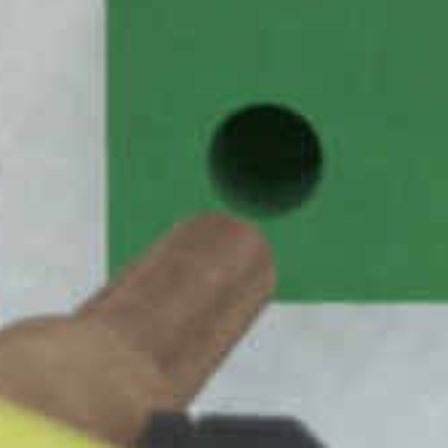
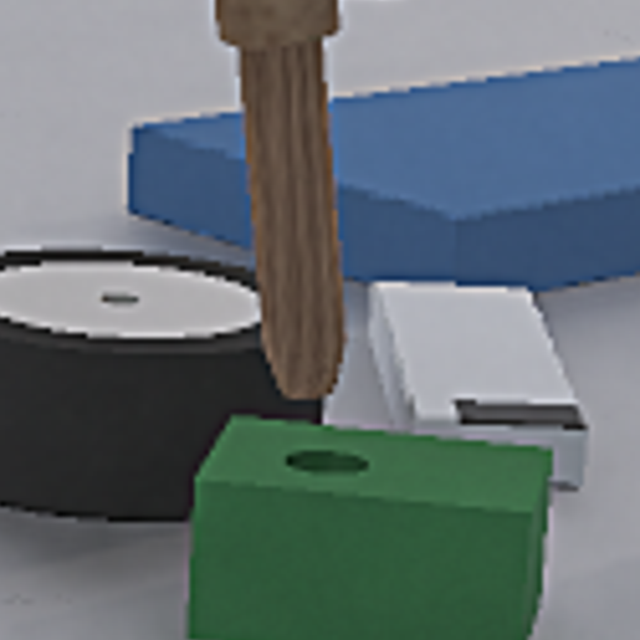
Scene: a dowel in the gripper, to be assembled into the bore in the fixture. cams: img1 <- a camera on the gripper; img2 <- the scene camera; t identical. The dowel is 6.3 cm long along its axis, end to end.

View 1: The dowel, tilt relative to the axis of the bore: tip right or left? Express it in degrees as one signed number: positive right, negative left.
8

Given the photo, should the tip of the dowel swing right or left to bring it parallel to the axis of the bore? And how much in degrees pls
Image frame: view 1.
Left, 8 deg

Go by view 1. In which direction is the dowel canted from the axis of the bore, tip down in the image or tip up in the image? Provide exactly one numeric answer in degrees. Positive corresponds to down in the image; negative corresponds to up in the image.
-1

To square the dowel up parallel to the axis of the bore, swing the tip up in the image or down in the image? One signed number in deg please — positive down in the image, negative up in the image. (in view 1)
1

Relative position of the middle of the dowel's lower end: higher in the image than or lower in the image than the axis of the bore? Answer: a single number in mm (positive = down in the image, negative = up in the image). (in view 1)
5.6

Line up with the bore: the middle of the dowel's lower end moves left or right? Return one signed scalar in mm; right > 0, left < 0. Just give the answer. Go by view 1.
1.9

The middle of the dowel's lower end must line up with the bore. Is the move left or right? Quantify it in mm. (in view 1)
Right, 1.9 mm
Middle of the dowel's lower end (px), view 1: [232, 253]
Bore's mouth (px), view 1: [265, 161]
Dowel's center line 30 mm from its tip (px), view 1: [116, 375]
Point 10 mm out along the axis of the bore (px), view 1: [255, 184]
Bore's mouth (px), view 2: [326, 462]
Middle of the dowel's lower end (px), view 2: [309, 392]
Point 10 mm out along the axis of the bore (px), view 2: [332, 376]
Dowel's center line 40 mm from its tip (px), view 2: [278, 30]
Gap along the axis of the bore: 9.4 mm
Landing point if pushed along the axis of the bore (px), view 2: [303, 473]
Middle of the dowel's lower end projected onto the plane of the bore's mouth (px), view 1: [242, 227]
